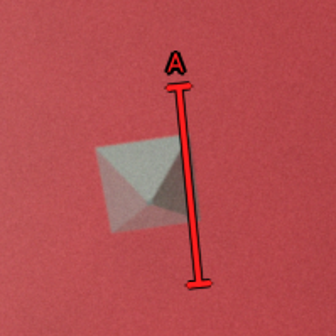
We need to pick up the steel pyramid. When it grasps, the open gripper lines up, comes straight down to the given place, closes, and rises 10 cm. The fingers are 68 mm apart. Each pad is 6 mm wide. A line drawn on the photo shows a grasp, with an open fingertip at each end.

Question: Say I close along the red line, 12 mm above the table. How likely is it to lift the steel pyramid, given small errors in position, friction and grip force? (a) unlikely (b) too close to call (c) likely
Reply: a
